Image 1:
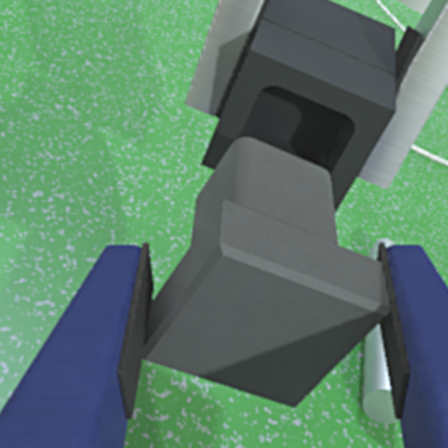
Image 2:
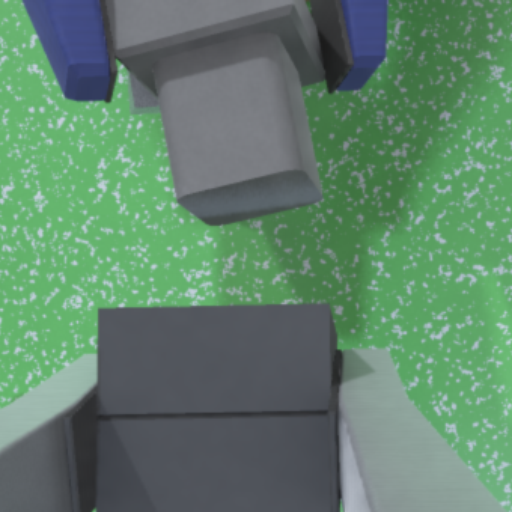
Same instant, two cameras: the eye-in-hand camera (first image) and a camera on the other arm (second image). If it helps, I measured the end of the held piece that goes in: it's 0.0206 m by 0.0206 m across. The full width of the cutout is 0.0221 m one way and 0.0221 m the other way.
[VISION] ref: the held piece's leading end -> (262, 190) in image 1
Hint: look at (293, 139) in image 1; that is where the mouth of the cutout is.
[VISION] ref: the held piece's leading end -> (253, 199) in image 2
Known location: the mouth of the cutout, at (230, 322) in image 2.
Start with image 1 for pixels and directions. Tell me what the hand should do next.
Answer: Swing the held piece's tail end 10 deg to the left and 2 deg toward the viewer, pivoting on its leading end. Roll it 8 deg anticlockwise, as seen from its tail end. Move the held piece 3.7 mm to the right and 0.8 mm away from the viewer. Then slide it straight in.

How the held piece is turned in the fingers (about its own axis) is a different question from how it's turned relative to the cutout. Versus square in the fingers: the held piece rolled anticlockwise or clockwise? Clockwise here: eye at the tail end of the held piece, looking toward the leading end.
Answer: clockwise
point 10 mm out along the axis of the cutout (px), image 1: (287, 166)
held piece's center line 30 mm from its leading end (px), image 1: (261, 324)
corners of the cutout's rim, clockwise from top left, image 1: (264, 80), (361, 121), (319, 194), (229, 156)
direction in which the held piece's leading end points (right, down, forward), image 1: [0.00, -0.53, 0.85]
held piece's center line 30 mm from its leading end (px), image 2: (220, 26)
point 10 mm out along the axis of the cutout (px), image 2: (230, 260)
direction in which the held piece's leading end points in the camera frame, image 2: [0.20, 0.97, -0.12]
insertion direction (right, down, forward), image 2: [0.02, 0.99, -0.11]
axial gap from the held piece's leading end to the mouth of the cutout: 20.0 mm
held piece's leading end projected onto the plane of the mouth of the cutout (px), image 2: (254, 322)
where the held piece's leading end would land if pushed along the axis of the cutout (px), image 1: (277, 132)
